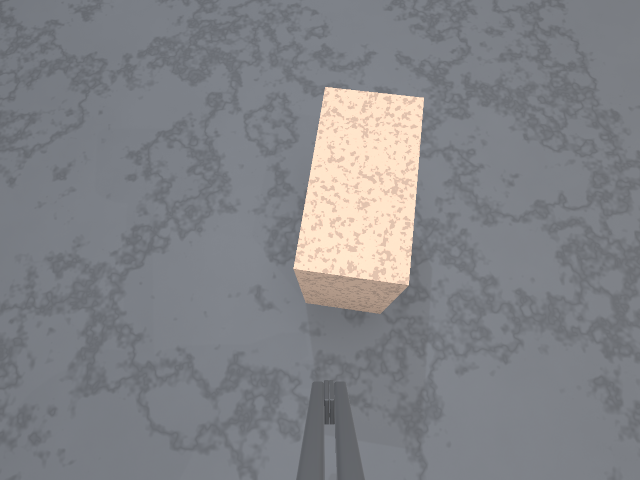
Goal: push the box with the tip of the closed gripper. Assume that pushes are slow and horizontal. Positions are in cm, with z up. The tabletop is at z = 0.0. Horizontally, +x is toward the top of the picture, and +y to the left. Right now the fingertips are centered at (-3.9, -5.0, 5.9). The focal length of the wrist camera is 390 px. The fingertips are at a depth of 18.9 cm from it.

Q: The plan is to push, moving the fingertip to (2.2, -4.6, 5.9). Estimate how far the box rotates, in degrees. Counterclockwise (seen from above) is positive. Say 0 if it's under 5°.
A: -6
